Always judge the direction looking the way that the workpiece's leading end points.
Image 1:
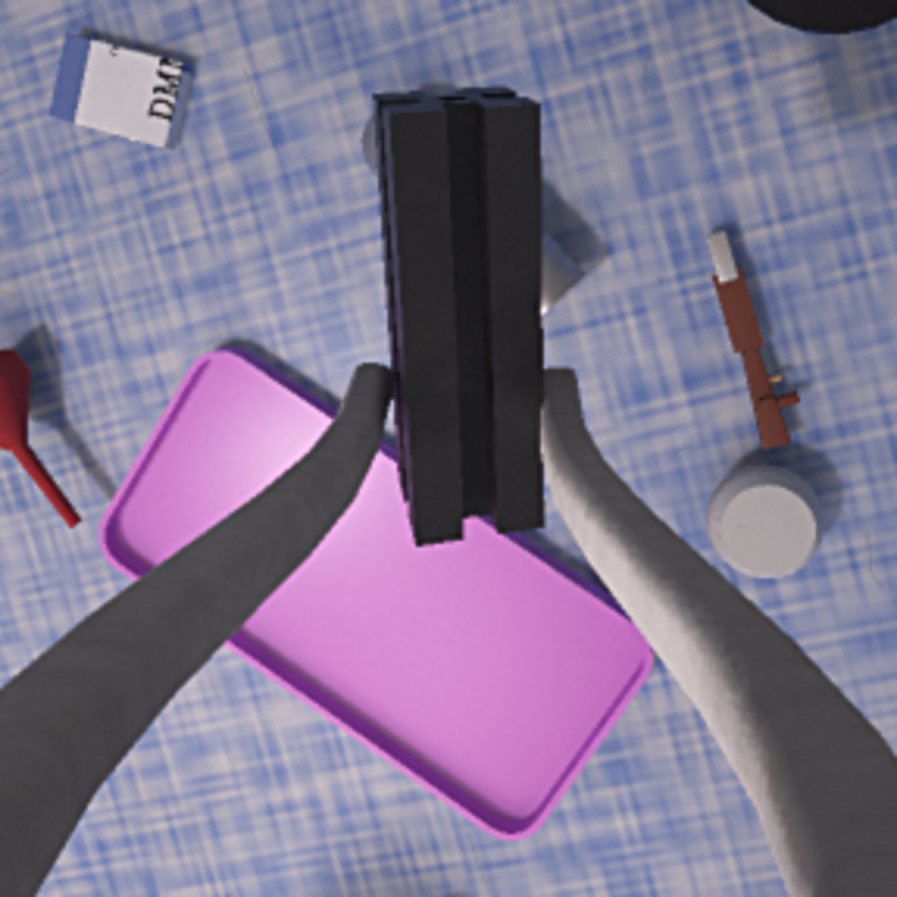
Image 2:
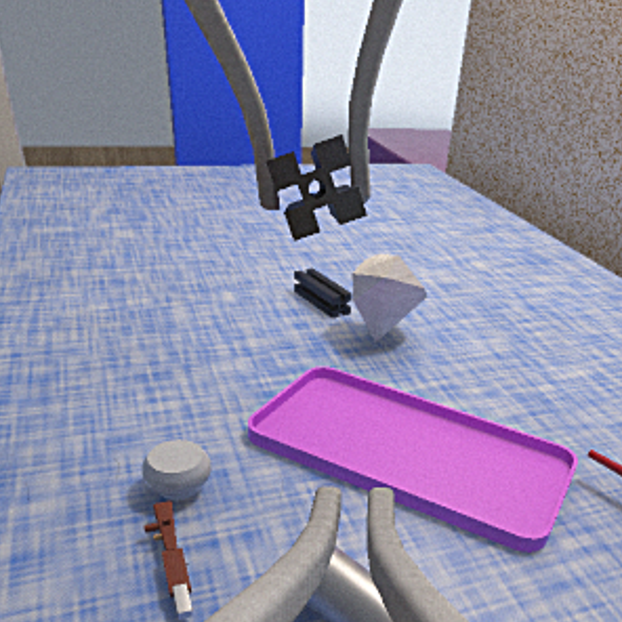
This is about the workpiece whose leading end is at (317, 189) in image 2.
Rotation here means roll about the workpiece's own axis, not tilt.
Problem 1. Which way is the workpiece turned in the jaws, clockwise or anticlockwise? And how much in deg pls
clockwise, 14 degrees
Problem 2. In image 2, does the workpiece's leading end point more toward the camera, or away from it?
toward
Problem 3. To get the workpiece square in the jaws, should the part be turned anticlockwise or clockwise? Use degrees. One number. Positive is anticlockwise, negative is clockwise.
14
